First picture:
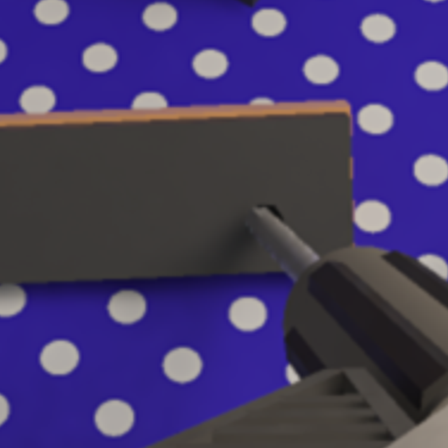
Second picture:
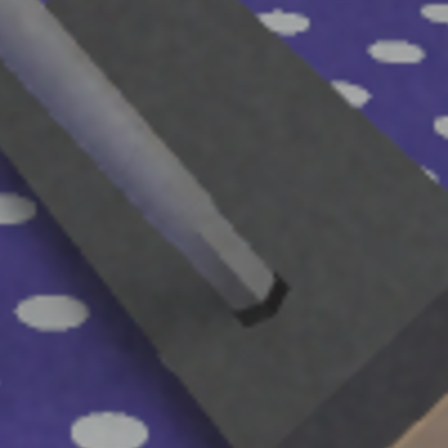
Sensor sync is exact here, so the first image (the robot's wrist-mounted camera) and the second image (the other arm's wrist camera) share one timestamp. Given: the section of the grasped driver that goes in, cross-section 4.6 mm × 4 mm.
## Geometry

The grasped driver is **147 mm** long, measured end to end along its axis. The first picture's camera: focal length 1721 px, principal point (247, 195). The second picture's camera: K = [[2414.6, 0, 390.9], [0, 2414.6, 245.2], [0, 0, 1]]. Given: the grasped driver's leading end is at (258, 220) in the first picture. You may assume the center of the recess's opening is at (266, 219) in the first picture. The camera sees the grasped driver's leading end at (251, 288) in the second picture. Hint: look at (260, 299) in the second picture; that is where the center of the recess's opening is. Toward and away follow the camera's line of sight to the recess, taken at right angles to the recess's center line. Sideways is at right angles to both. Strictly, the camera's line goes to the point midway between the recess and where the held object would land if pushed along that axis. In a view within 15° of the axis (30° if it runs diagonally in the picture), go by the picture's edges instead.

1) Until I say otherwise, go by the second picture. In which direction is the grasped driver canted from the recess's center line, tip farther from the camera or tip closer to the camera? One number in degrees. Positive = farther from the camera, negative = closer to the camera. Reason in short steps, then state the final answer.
If it were straight, the grasped driver would be seen about 52° from end-on
It's seen about 47° from end-on
Its rear end leans 52 - 47 = 5° closer to the camera, so its tip points farther from the camera
So: 5
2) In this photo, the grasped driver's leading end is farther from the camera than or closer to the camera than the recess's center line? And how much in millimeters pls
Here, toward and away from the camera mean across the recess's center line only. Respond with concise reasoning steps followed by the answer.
Tip at (251, 288), recess at (260, 299)
Gap along the axis ≈ 0.3 mm
Pushed straight in, it lands at (253, 291)
Its miss has a component of 11.1 px farther from the camera
Scale that way ≈ 7.88 px/mm
Offset = 11.1 / 7.88 = 1.4 mm
So: Farther, 1.4 mm
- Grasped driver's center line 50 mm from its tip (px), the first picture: (311, 273)
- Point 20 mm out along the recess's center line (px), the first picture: (273, 242)
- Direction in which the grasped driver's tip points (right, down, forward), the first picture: [-0.13, -0.13, 0.98]
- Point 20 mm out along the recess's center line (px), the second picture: (109, 141)
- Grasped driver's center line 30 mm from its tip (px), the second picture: (40, 52)
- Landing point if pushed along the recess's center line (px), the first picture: (258, 219)
